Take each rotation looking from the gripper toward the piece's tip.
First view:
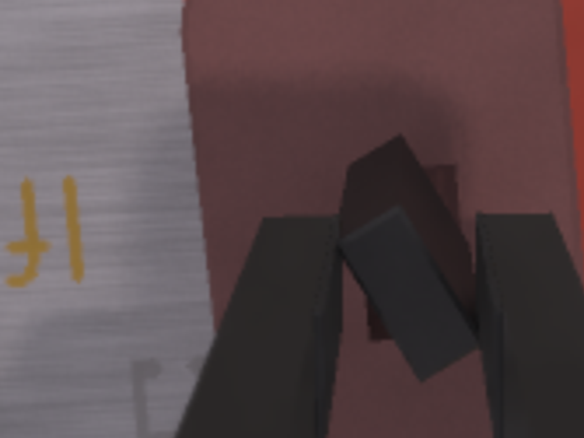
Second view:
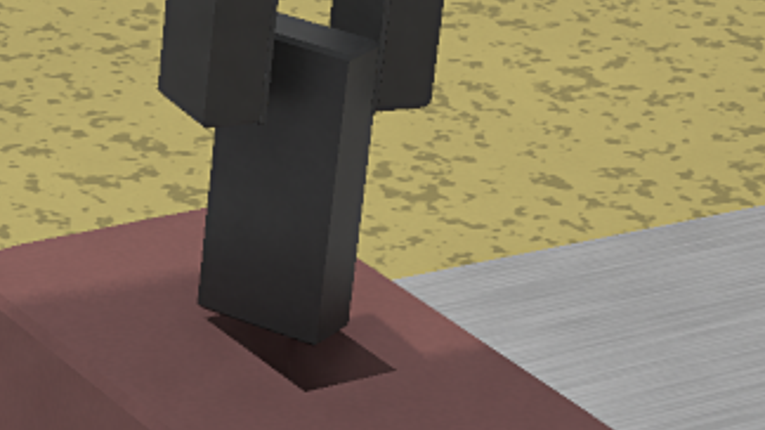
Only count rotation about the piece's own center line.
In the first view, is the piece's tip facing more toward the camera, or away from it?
Away
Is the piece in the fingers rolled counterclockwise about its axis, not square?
Yes
